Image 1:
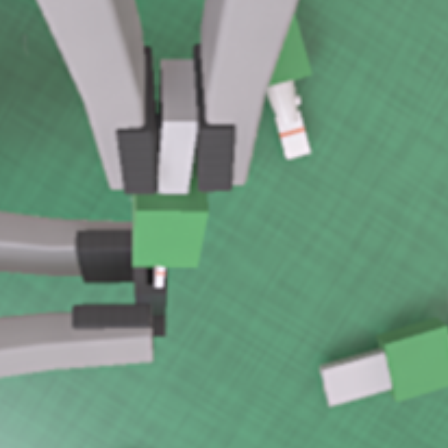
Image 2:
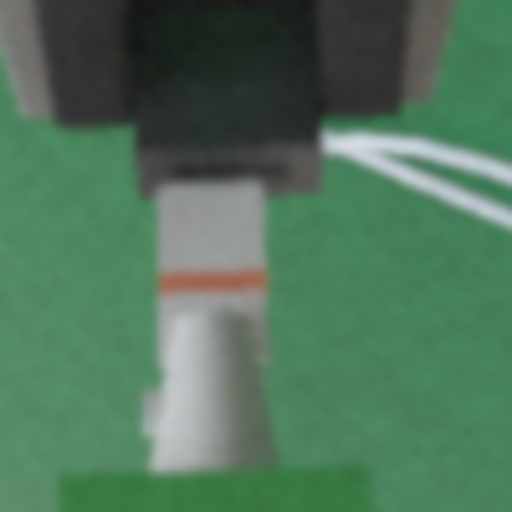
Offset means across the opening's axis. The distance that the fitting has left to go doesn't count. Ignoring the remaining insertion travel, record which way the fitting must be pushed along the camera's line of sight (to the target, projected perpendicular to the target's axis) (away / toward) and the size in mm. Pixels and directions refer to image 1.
Away, 1.5 mm

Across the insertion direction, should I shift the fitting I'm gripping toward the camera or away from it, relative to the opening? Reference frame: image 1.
I should shift it away from the camera.

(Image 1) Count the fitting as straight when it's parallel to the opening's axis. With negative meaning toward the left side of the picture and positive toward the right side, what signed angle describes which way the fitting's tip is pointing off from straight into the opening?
-3°

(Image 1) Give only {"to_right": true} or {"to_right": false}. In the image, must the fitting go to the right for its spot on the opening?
{"to_right": false}
